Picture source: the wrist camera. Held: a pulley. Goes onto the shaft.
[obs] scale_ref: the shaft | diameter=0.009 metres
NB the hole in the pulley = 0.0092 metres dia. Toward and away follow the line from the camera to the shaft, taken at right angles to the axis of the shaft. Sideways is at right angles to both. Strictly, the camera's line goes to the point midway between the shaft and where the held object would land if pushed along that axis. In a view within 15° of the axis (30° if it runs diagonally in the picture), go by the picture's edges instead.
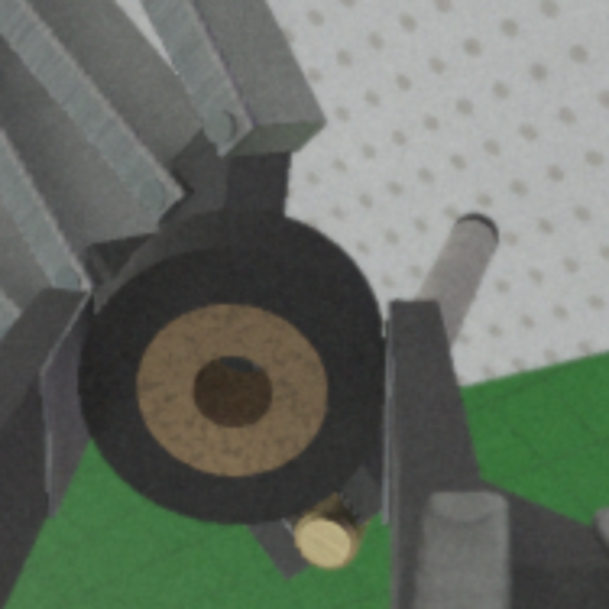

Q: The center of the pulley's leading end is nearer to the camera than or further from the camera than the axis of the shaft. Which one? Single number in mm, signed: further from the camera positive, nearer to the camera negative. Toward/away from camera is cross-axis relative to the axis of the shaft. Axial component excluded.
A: -23.6
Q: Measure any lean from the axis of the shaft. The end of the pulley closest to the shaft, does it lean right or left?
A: It leans left.
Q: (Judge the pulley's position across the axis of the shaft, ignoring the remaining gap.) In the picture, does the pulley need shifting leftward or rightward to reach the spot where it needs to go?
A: It needs shifting rightward.
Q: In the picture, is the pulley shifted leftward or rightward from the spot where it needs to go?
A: It's shifted leftward.
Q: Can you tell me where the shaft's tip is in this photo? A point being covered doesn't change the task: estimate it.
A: (324, 543)
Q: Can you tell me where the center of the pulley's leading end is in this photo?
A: (245, 339)
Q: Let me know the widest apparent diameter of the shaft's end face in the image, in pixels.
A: 52 px
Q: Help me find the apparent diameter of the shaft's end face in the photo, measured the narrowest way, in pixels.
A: 44 px
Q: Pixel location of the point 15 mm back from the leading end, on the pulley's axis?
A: (232, 390)
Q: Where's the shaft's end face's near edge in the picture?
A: (336, 524)
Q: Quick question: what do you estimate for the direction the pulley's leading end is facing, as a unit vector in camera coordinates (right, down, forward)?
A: [-0.03, -0.35, 0.94]
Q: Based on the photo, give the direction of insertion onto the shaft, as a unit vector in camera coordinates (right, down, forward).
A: [0.18, -0.33, 0.93]
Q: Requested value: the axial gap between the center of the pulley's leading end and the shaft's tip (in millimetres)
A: 5.6 mm
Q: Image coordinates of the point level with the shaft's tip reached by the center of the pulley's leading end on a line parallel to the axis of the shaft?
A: (259, 323)
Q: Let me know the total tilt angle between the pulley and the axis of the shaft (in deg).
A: 13 degrees
